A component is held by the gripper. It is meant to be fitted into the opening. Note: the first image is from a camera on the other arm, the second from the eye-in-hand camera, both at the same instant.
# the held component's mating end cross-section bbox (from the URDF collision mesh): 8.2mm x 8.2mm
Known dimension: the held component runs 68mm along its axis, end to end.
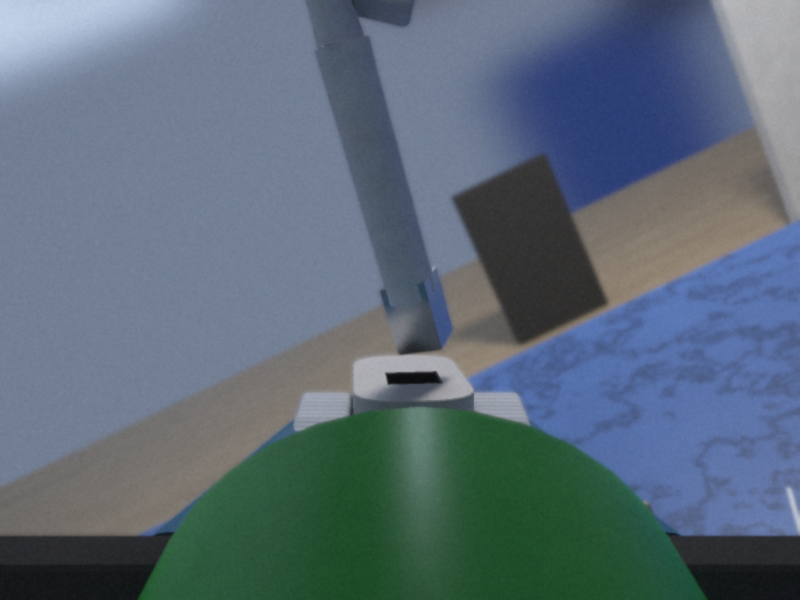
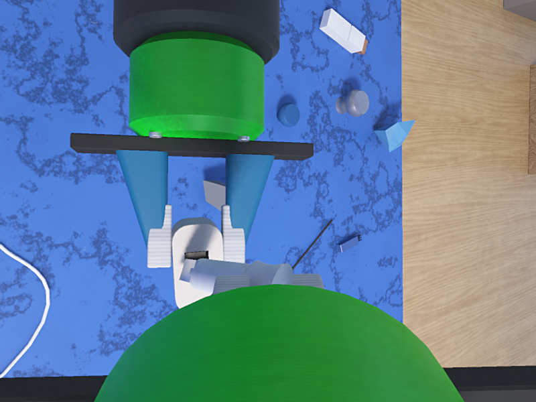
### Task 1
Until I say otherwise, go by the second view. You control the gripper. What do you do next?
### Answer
Swing the component's rear end 18 degrees left and 7 degrees away from the camera, pivoting on its tip. Roll it 24 degrees counterclockwise, as seen from its rear end. Move the component 0.29 cm right and 0.10 cm towards the camera. Then slide it straight in.
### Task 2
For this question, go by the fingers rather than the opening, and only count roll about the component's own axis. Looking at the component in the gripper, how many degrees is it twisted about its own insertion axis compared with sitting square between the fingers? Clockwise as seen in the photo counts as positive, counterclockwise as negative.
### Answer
19°
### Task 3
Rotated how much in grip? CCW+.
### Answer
-19°
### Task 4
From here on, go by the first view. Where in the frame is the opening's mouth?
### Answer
(413, 377)
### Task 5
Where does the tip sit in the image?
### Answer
(426, 342)
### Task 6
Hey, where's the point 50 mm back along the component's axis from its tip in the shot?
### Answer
(345, 57)
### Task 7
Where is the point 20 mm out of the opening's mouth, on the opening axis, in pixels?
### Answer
(412, 265)
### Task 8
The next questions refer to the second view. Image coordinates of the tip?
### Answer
(191, 272)
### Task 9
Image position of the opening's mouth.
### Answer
(197, 263)
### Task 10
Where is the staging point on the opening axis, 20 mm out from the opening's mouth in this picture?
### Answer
(201, 278)
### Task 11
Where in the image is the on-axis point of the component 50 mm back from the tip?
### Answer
(249, 283)
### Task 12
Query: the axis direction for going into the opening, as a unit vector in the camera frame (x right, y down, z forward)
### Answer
[-0.24, -0.13, 0.96]
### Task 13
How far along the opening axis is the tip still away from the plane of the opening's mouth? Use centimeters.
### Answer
0.59 cm
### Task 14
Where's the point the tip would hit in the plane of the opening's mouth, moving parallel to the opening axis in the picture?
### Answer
(190, 267)
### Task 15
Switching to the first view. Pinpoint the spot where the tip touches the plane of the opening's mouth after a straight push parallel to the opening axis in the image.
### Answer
(426, 375)
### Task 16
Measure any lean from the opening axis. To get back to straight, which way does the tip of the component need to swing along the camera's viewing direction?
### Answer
Toward the camera
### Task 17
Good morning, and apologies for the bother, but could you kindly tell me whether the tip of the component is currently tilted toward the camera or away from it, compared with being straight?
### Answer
Away
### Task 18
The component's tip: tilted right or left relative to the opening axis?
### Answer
Right
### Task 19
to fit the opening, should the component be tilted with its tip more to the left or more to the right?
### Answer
left
